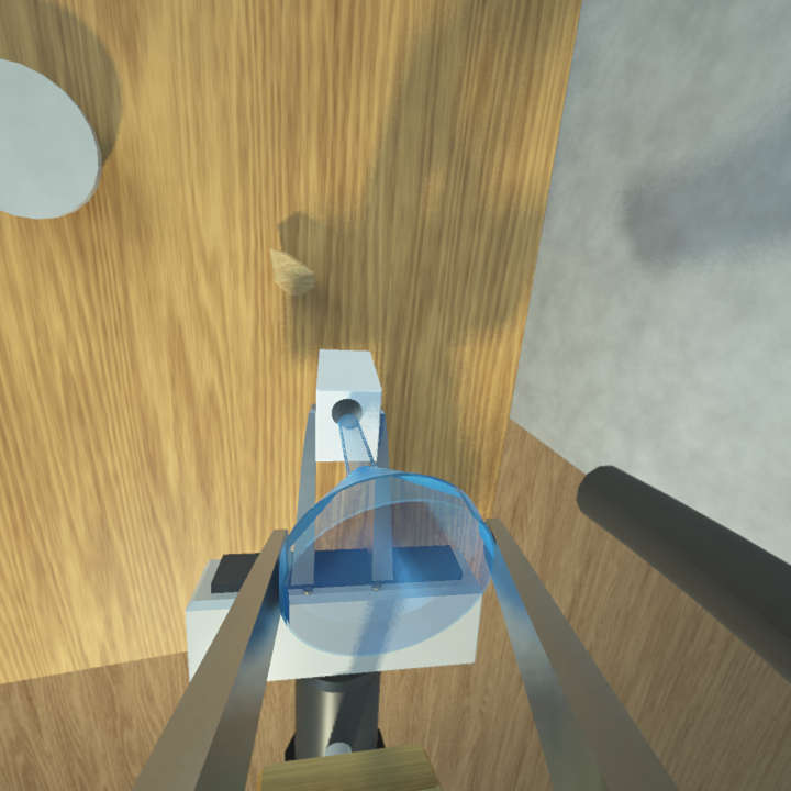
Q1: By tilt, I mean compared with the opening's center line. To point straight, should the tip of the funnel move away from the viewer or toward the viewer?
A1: away
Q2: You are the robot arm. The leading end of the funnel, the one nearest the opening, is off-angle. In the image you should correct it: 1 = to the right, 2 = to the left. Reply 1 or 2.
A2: 1
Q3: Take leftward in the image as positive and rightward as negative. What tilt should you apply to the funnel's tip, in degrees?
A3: -5°
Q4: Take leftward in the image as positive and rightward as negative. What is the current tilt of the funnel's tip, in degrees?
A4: 5°
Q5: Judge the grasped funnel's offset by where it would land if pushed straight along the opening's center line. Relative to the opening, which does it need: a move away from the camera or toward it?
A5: toward
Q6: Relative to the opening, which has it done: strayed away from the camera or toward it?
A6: away
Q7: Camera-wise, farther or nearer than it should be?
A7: Farther
